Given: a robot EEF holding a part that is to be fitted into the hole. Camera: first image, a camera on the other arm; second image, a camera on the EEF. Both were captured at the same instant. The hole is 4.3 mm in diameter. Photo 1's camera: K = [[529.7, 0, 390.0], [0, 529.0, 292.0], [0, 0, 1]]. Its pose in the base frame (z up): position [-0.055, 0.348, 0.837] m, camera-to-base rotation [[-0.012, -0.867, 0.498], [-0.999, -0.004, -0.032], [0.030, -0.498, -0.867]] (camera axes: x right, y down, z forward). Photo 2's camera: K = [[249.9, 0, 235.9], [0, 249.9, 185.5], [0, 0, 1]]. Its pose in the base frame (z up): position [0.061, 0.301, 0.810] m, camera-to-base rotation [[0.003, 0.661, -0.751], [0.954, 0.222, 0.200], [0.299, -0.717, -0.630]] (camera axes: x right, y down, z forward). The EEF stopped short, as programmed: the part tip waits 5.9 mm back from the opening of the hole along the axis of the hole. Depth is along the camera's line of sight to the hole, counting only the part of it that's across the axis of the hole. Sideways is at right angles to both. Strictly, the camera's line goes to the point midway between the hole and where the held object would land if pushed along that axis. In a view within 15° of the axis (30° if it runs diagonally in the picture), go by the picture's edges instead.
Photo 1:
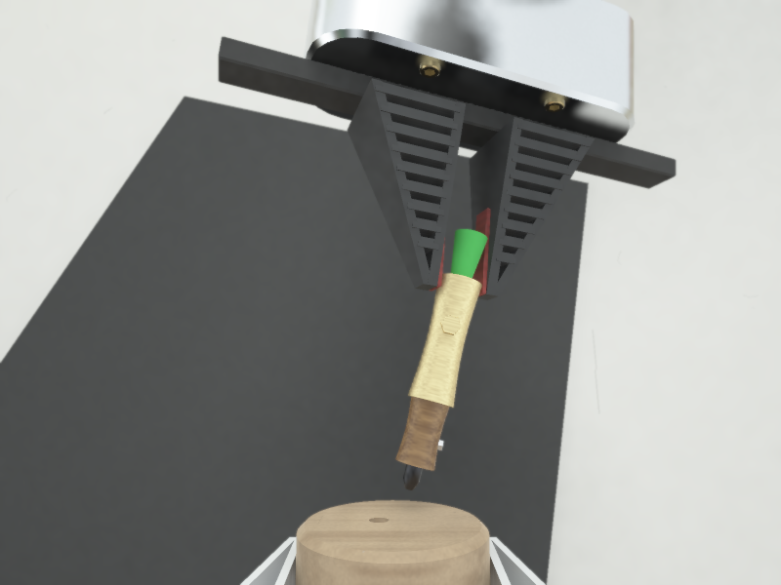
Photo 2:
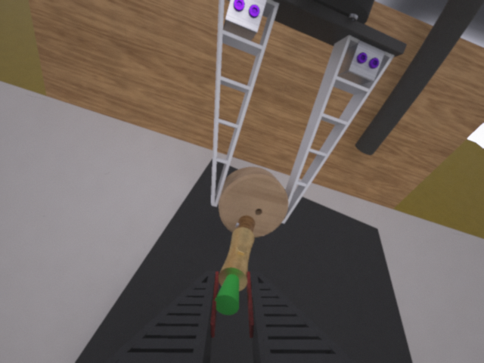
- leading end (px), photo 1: [408, 489]
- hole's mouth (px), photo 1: [378, 519]
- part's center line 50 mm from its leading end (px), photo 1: [459, 285]
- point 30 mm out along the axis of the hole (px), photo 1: [379, 383]
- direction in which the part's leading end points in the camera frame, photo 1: [-0.26, 0.94, -0.21]
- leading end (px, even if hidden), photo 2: [247, 218]
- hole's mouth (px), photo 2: [258, 212]
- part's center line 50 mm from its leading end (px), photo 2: [233, 277]
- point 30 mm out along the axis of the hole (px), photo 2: [270, 239]
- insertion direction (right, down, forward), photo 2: [-0.11, -0.35, 0.93]
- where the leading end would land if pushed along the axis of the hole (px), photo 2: [246, 213]
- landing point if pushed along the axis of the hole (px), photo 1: [409, 516]

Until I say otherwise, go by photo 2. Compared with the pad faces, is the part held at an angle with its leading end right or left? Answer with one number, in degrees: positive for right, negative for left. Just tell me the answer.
9.2

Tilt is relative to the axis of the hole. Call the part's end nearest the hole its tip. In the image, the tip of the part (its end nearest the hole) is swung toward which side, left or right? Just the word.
right

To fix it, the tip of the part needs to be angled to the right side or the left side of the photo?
It needs to be angled to the left side.

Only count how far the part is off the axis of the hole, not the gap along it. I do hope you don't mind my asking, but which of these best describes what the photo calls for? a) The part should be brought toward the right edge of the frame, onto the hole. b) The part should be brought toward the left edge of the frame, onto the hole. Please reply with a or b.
a

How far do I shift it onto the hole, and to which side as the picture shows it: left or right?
7.1 mm to the right

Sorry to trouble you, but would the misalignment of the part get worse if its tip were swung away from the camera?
Yes

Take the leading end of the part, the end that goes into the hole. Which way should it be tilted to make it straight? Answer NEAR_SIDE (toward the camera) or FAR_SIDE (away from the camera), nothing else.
NEAR_SIDE
